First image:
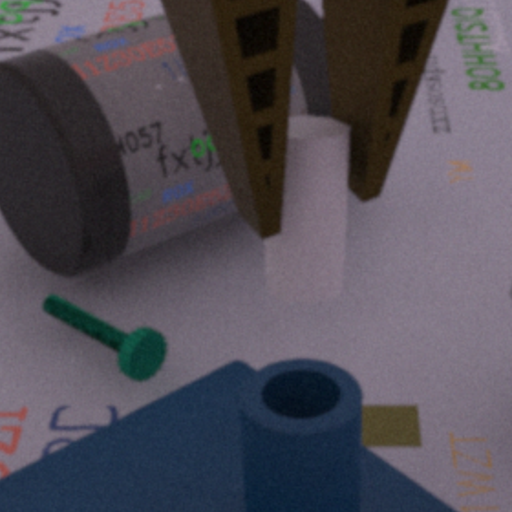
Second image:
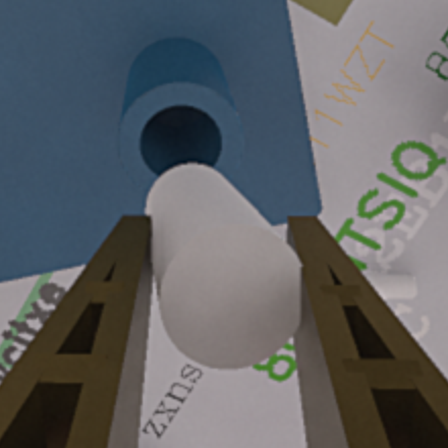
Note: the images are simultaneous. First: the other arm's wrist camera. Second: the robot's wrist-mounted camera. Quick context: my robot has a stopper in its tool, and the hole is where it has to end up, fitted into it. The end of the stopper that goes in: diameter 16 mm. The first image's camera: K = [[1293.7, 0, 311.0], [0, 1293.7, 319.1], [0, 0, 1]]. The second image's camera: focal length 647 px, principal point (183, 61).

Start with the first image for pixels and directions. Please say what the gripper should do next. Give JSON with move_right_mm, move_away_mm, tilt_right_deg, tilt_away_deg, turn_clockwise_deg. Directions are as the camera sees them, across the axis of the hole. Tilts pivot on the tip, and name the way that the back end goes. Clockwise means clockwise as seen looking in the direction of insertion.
{"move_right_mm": -1.0, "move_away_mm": 0.1, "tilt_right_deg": -1, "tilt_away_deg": -12, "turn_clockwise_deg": 0}

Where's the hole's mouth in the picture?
(301, 393)

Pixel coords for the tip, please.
(304, 289)

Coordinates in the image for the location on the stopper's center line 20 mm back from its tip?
(304, 191)

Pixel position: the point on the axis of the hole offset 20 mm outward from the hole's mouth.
(299, 314)

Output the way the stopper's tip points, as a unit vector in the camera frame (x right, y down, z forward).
[0.00, 0.92, 0.39]

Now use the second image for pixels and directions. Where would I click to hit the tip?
(190, 208)

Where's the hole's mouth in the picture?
(180, 144)

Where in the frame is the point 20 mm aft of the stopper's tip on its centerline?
(213, 255)

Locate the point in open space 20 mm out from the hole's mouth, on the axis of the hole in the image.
(184, 188)

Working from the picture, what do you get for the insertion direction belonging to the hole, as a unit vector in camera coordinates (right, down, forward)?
[-0.03, -0.26, 0.97]

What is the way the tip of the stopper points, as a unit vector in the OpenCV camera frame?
[-0.14, -0.08, 0.99]

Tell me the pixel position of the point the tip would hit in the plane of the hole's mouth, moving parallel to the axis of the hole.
(184, 146)

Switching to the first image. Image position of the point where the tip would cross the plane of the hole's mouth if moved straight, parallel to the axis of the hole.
(305, 393)

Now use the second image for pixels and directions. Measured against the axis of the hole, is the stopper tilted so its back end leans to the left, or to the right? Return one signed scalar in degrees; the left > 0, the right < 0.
-6.8
